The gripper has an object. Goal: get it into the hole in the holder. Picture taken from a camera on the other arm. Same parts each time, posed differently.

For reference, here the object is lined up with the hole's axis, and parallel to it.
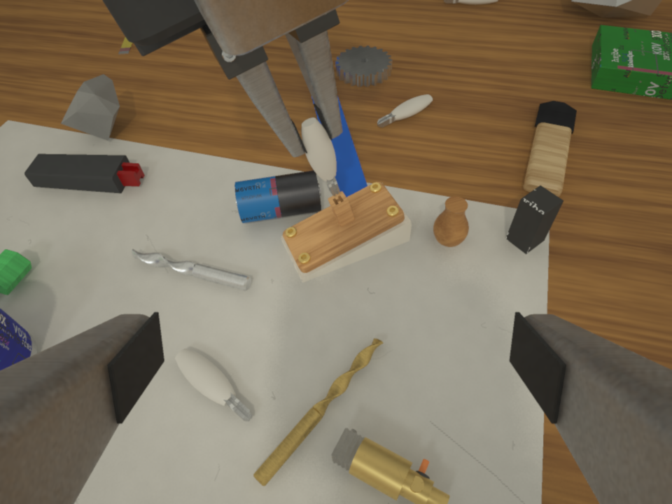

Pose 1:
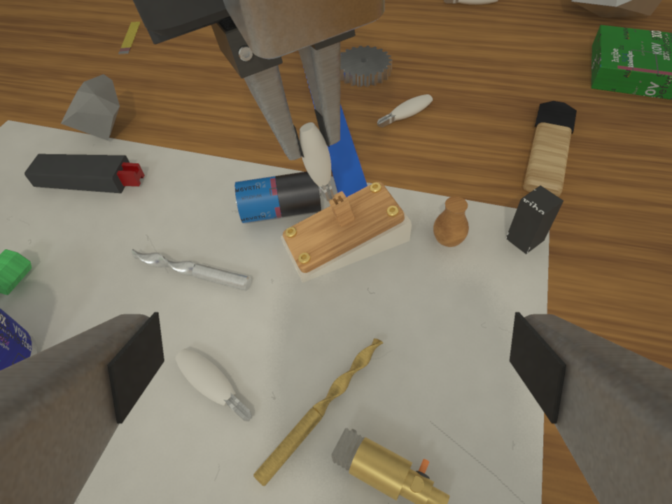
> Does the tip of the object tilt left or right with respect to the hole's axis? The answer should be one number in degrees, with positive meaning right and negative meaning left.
-3
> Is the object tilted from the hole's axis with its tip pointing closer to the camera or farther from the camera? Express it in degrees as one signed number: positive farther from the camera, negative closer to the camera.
0
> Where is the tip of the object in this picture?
(329, 199)
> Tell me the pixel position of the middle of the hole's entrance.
(338, 200)

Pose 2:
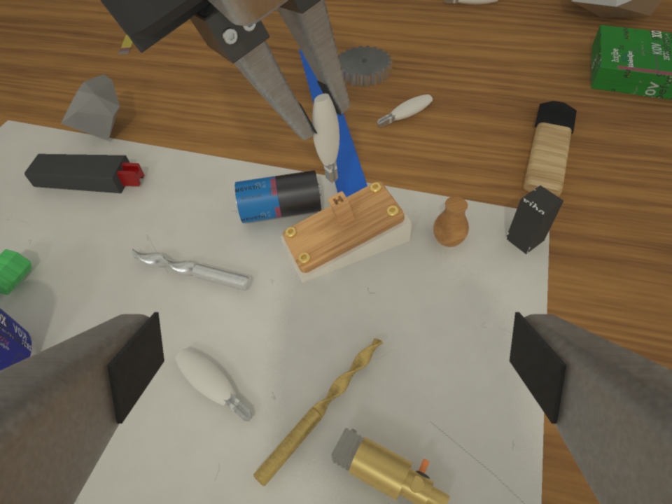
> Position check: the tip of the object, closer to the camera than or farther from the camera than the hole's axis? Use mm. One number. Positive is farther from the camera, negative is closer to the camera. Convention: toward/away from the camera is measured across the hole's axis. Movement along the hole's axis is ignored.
1.3
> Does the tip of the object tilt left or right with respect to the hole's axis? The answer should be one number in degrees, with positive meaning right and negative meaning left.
-9
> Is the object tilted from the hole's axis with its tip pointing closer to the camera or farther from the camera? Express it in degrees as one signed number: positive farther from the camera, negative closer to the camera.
-1
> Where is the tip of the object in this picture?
(332, 181)
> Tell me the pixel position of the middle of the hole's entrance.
(338, 200)

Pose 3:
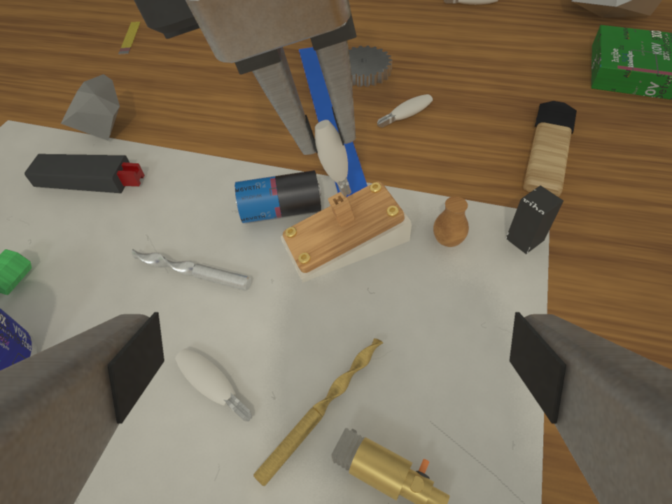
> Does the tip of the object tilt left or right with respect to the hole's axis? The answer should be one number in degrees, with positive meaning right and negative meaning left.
0
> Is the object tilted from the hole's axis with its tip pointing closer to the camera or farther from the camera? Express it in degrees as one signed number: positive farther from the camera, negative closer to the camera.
0
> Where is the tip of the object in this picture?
(346, 194)
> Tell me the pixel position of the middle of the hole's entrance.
(338, 200)
